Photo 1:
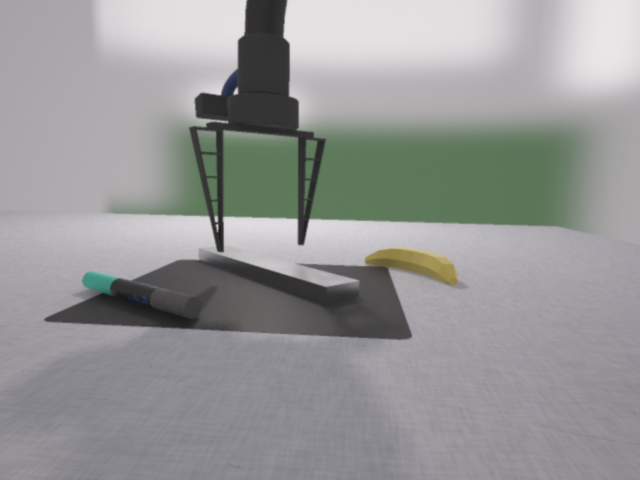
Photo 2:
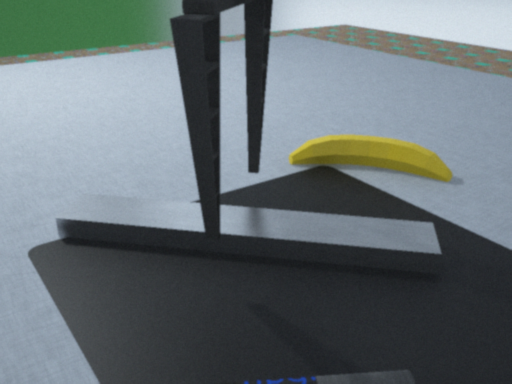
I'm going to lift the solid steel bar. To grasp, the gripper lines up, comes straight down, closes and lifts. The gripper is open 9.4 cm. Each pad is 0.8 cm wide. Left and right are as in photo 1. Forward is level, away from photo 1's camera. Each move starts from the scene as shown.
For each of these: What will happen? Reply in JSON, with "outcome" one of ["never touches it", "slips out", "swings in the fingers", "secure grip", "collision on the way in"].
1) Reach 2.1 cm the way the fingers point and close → {"outcome": "secure grip"}
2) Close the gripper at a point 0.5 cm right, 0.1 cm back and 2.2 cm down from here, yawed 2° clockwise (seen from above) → {"outcome": "secure grip"}
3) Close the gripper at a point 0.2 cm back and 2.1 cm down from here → {"outcome": "secure grip"}
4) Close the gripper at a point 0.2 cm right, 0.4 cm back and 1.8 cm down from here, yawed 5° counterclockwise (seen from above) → {"outcome": "secure grip"}
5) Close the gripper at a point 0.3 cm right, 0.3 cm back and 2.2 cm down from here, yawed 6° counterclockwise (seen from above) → {"outcome": "secure grip"}
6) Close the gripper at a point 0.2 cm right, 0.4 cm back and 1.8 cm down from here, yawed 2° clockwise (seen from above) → {"outcome": "secure grip"}
